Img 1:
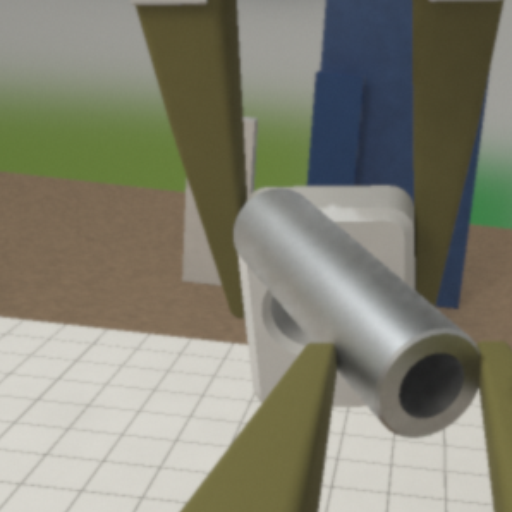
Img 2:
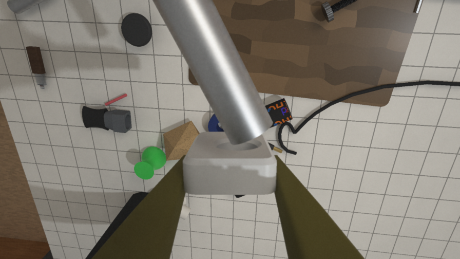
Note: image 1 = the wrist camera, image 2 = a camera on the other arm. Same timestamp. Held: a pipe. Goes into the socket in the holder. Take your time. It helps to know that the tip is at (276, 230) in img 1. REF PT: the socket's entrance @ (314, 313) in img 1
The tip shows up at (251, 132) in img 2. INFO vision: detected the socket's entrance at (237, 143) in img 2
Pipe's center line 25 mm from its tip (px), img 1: (319, 273)
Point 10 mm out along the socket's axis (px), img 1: (310, 335)
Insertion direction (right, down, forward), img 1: [0.01, -0.46, 0.89]
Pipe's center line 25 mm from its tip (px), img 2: (222, 77)
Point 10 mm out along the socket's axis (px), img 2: (237, 124)
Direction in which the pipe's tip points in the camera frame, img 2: [0.46, 0.86, 0.23]
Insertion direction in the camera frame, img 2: [0.00, 0.98, 0.22]
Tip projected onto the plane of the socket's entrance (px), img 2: (251, 161)
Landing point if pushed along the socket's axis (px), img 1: (283, 207)

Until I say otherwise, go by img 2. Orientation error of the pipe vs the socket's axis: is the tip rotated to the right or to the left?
Right

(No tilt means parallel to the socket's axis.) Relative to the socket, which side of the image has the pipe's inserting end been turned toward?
Right

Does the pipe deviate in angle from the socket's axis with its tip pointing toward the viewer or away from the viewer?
Away

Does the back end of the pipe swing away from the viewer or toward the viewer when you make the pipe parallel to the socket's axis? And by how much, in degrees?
Away, 3°

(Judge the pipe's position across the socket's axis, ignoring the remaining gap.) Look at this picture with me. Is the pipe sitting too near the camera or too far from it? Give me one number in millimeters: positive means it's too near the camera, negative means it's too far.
+28 mm

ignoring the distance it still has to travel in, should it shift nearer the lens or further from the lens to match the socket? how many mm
further from the lens, 28 mm

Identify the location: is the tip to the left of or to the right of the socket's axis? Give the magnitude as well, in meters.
Right, 0.007 m
